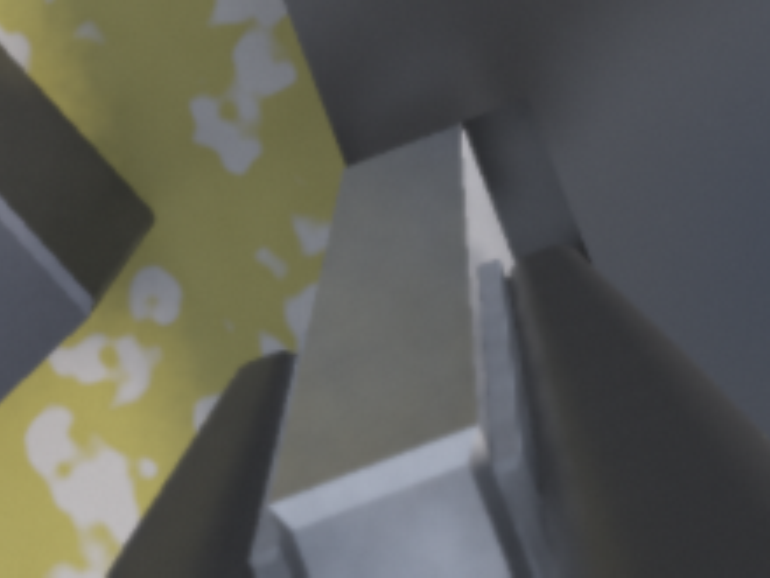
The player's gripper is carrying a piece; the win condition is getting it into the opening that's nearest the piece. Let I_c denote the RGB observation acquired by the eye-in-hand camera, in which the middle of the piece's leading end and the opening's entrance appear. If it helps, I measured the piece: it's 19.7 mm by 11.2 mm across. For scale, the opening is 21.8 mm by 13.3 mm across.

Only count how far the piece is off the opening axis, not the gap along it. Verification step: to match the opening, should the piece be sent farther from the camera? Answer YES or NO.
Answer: YES
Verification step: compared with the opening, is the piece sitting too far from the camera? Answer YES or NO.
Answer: NO
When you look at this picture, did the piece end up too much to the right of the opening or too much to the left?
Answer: left
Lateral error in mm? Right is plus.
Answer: -6 mm
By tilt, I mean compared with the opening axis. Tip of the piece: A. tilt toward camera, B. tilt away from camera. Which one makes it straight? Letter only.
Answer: B
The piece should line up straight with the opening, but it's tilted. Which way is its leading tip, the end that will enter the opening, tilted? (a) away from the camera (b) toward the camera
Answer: b
